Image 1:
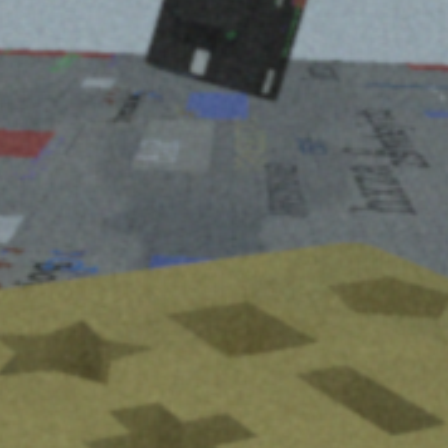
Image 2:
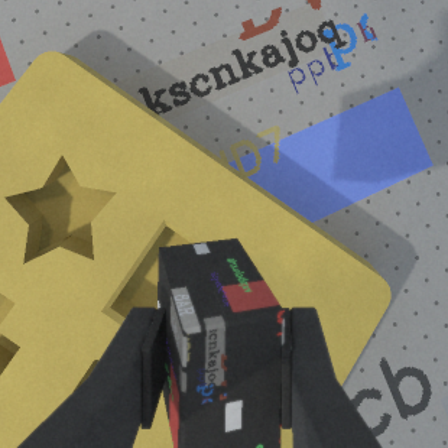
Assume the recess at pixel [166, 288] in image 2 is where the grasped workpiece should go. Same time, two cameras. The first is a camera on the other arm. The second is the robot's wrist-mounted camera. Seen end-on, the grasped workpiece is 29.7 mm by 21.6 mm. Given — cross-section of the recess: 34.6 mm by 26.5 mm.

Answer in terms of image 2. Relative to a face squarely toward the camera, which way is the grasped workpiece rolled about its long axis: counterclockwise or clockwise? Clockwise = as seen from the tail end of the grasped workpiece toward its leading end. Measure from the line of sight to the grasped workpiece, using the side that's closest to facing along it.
Clockwise
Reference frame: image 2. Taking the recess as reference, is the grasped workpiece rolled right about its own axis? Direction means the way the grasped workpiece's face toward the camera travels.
No
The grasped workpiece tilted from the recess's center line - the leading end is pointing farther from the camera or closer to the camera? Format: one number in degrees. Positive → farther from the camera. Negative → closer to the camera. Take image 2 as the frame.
-7
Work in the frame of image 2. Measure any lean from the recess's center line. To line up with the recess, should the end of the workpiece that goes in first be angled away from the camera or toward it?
away
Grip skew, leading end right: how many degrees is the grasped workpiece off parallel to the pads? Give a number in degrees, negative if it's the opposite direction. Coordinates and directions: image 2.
-19
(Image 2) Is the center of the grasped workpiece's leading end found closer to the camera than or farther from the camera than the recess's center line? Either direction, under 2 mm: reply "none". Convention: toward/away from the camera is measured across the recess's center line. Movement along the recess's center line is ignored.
Closer
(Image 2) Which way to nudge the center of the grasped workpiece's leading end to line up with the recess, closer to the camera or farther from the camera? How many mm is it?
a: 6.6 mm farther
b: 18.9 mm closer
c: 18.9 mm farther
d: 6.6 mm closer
c
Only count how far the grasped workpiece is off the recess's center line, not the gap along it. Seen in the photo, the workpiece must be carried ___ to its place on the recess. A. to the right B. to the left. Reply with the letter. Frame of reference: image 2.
B
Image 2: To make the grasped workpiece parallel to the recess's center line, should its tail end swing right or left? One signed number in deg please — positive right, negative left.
-15
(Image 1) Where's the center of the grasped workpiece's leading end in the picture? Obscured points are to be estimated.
(210, 84)
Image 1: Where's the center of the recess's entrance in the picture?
(241, 322)
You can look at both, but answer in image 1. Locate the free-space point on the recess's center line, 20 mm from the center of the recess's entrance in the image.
(245, 246)
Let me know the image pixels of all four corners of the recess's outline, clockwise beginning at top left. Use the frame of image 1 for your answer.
(162, 307), (247, 294), (325, 337), (233, 354)
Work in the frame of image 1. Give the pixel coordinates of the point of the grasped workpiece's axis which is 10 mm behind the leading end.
(221, 46)
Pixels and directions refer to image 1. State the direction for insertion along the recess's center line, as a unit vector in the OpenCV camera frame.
[-0.02, 0.97, 0.23]
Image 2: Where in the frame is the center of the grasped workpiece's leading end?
(196, 295)
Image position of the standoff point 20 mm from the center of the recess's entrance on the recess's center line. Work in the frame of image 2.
(161, 309)
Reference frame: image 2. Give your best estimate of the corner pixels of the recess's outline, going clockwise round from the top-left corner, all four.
(165, 226), (223, 267), (168, 351), (108, 309)
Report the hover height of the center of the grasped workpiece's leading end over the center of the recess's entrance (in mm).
57.7
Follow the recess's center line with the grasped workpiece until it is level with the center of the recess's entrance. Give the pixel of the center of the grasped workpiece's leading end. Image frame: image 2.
(202, 239)
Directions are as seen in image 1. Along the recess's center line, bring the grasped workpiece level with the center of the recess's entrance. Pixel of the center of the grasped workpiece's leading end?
(201, 295)
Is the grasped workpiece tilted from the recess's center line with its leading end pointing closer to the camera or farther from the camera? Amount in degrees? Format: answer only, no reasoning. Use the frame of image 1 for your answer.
9° closer
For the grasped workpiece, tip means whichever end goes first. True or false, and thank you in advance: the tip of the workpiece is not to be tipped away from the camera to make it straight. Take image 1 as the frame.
False
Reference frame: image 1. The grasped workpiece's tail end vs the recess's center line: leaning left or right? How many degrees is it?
14° right
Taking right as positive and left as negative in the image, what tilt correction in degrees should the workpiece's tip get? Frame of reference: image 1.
14°
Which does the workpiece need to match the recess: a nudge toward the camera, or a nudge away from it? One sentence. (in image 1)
It needs a nudge toward the camera.
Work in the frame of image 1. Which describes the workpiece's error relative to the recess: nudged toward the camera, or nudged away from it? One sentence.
It's nudged away from the camera.
